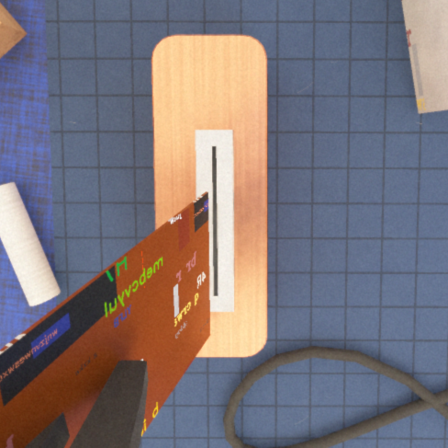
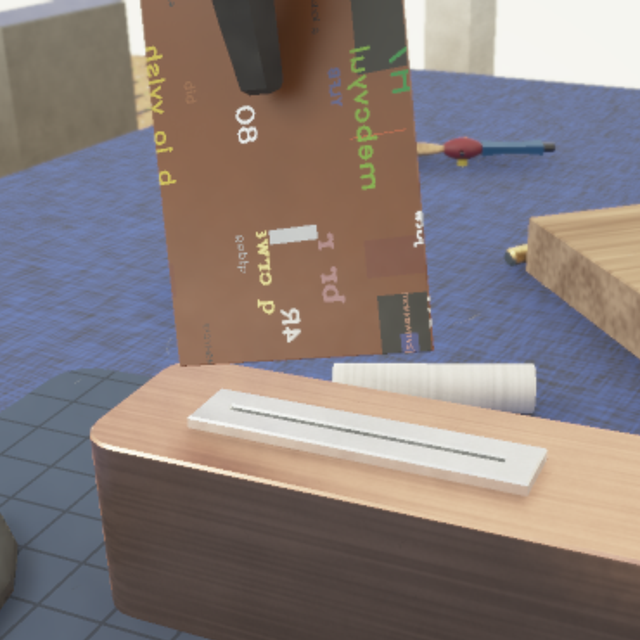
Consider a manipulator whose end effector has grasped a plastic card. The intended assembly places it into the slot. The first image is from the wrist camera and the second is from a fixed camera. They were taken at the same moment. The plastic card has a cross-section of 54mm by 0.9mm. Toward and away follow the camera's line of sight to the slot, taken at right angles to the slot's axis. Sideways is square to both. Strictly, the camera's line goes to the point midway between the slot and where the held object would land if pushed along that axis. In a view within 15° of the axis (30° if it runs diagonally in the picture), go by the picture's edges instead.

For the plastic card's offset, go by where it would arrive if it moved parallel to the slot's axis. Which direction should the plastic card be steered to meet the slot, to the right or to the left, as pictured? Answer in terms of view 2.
It should be steered to the right.
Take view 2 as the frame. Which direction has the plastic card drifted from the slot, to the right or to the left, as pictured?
It has drifted to the left.
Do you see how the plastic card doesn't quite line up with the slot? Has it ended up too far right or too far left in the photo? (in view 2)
It's ended up too far left.
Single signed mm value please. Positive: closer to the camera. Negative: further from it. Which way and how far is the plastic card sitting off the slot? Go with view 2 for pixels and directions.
-5.8
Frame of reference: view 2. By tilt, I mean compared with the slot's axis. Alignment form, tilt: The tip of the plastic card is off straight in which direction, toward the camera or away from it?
The tip is off straight by 21° toward the camera.
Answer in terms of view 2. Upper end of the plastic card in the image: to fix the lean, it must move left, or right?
right
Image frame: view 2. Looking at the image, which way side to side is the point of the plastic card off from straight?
Right
